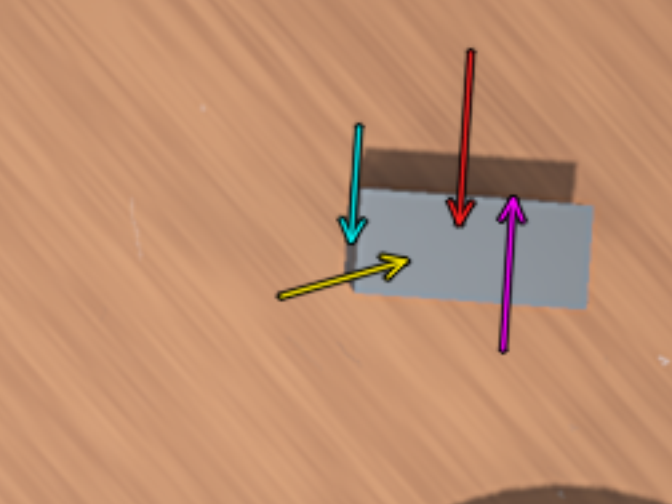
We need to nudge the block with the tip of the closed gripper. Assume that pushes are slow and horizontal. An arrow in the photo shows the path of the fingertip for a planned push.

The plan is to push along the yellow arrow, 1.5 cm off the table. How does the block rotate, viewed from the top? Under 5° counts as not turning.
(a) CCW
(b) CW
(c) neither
c
